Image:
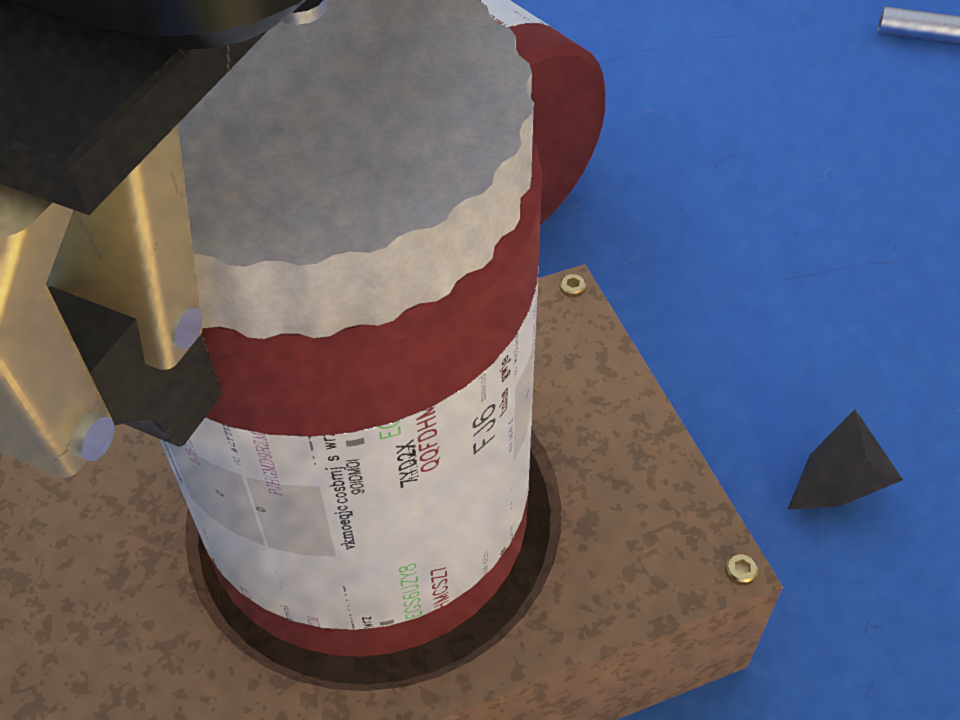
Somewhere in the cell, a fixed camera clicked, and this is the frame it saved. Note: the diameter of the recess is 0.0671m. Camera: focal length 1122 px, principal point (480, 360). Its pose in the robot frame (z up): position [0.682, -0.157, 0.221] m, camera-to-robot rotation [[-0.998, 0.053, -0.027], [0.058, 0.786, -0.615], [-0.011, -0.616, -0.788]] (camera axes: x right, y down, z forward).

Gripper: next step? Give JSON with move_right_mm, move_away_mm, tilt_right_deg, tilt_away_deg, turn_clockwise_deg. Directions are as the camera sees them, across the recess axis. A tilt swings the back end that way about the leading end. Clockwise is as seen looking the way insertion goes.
{"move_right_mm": 1.0, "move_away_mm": 0.0, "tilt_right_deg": 0, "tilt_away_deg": 0, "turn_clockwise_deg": 0}
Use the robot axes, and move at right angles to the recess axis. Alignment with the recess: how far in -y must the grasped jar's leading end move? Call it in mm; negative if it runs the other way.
+0.1
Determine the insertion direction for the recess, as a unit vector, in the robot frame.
[0.00, 0.00, -1.00]
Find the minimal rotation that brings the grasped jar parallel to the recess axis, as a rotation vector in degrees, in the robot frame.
[0, 0, 0]
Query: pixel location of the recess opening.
(374, 509)
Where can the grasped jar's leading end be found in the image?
(368, 509)
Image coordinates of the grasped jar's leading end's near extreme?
(391, 646)
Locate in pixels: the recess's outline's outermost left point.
(196, 542)
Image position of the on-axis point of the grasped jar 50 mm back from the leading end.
(340, 345)
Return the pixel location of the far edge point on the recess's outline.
(350, 372)
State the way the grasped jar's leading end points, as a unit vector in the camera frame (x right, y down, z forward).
[0.01, 0.61, 0.79]
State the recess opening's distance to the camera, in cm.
21.6 cm
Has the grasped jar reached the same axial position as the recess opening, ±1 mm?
Yes
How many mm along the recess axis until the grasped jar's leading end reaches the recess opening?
0.2 mm
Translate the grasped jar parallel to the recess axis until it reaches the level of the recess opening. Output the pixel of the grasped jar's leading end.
(368, 510)
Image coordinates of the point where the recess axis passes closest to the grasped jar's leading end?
(374, 509)
